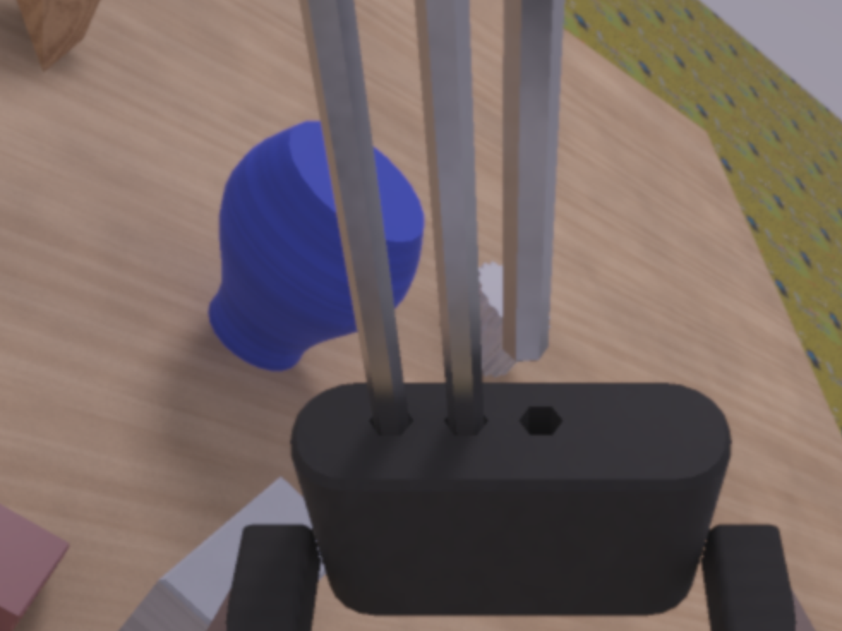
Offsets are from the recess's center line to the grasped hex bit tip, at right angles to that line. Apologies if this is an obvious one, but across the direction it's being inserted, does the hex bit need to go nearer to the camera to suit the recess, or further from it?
further
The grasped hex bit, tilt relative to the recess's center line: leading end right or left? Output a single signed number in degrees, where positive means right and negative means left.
0
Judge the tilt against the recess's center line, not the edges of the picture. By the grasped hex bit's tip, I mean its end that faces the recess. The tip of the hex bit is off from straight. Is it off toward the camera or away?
toward
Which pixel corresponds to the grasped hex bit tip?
[525, 350]
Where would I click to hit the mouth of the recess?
[540, 420]
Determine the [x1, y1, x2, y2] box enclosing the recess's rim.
[519, 406, 562, 435]
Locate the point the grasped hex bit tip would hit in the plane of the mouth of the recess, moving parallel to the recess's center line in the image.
[522, 499]
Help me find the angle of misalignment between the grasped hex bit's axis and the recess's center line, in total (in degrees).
7°
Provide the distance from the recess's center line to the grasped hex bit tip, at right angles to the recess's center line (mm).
10.2 mm
